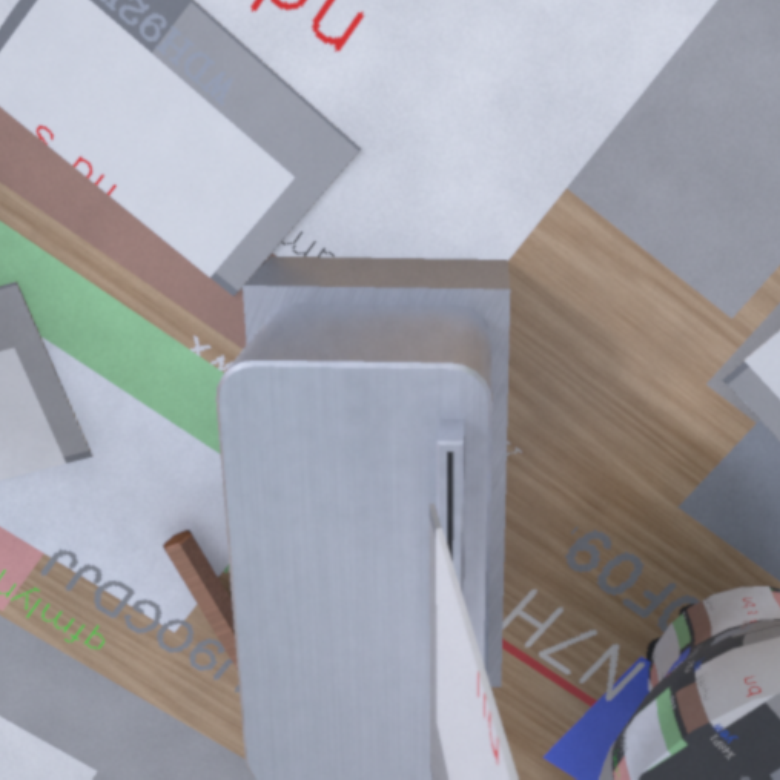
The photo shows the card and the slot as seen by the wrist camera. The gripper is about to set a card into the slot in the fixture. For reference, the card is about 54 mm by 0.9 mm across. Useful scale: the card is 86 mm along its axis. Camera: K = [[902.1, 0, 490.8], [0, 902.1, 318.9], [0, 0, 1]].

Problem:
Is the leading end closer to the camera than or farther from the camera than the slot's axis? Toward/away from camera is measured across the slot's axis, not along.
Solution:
Closer

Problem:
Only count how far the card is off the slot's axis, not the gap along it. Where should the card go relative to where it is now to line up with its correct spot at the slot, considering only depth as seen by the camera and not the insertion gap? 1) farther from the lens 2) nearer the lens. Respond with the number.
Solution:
1

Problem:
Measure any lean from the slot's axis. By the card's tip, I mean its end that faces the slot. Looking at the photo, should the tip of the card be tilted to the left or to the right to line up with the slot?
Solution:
To the right.

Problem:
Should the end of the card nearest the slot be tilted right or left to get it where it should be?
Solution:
right
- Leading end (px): (432, 642)
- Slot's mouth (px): (450, 576)
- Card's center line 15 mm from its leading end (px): (446, 702)
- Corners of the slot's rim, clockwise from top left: (446, 456), (453, 456), (452, 685), (446, 685)
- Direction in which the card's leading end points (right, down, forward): [-0.21, -0.30, 0.93]
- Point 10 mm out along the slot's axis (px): (447, 606)
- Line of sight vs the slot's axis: 33°
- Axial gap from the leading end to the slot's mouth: 23.6 mm
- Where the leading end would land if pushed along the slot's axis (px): (439, 565)
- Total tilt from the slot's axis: 12°
